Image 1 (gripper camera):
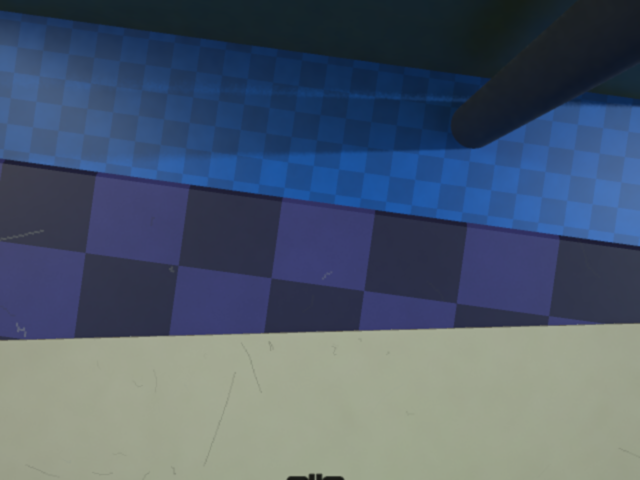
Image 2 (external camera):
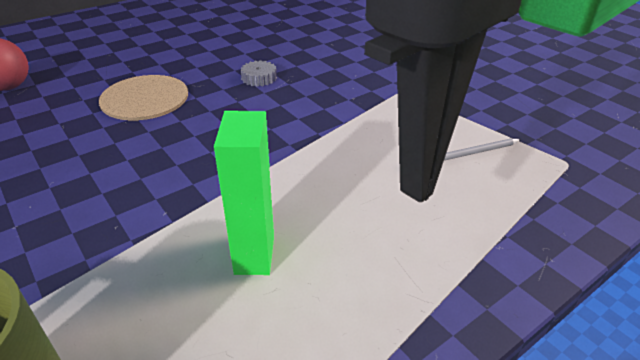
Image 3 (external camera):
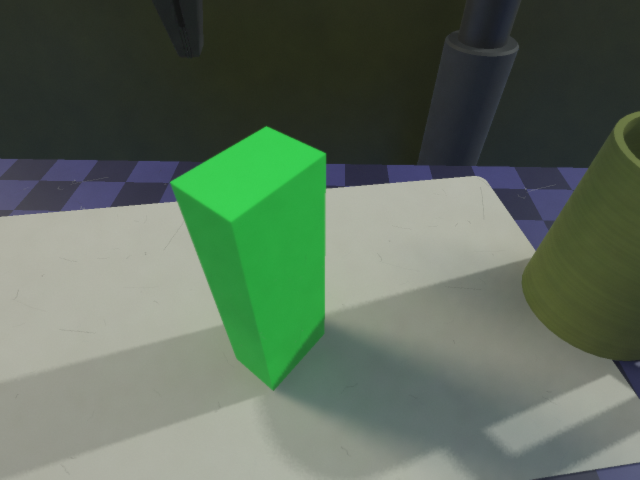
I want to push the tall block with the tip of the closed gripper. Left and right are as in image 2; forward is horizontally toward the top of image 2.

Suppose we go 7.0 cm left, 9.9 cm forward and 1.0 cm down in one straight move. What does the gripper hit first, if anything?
Nothing
